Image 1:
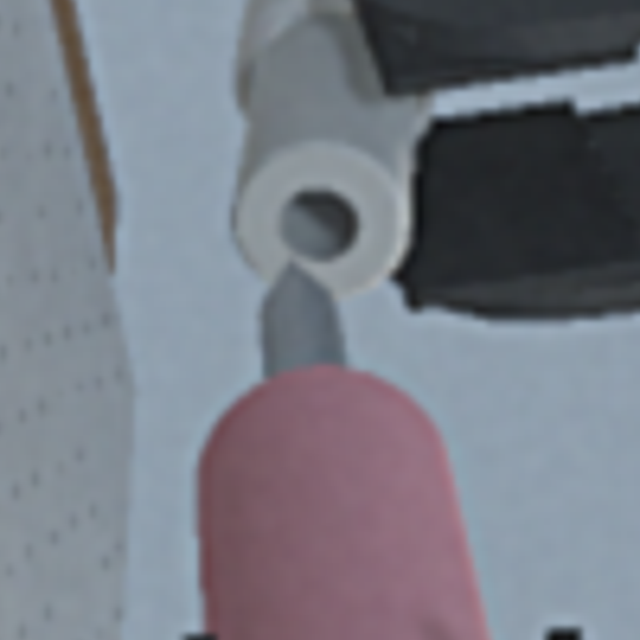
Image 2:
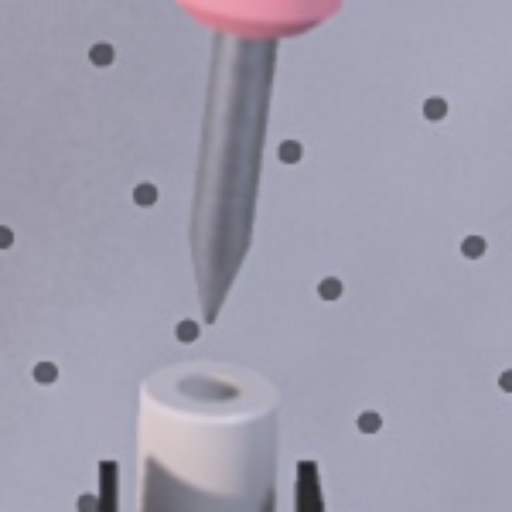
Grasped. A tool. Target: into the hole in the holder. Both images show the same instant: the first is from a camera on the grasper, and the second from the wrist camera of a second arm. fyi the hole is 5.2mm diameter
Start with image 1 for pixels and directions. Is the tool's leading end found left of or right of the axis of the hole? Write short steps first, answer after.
Tip at [291, 266], hole at [318, 224]
Gap along the axis ≈ 4.8 mm
Pushed straight in, it lands at [296, 227]
Its miss has a component of 22.0 px left
Scale that way ≈ 15.93 px/mm
Offset = 22.0 / 15.93 = 1.4 mm
=> Left
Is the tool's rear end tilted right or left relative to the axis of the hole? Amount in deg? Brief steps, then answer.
Tip at [291, 266]
30 mm back along its center line: [325, 502]
If it were straight, that would be at [255, 551]
The difference has a component of 63.8 px right
At about 19.2 px/mm, that's 63.8 / 19.2 = 3.3 mm
Its rear end leans asin(3.3 / 30) = 6° that way, so its tip points left
=> Right, 6°
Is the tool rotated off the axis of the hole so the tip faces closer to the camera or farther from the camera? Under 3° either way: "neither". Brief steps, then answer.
Tip at [291, 266]
30 mm back along its center line: [325, 502]
If it were straight, that would be at [255, 551]
The difference has a component of 53.5 px closer to the camera
At about 16.65 px/mm, that's 53.5 / 16.65 = 3.2 mm
Its rear end leans asin(3.2 / 30) = 6° that way, so its tip points farther from the camera
=> Farther
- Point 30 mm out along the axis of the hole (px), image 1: [288, 495]
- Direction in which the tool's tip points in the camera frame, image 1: [-0.03, -0.19, 0.98]
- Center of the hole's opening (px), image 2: [209, 387]
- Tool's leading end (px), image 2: [208, 322]
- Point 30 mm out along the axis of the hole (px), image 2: [220, 19]
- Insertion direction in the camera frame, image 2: [-0.02, 0.99, 0.14]
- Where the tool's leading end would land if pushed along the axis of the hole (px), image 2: [206, 379]
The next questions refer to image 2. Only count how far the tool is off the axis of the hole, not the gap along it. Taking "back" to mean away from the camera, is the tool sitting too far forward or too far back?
too far back
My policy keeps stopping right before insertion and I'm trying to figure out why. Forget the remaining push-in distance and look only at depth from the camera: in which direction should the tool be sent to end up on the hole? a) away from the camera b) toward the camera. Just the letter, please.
b
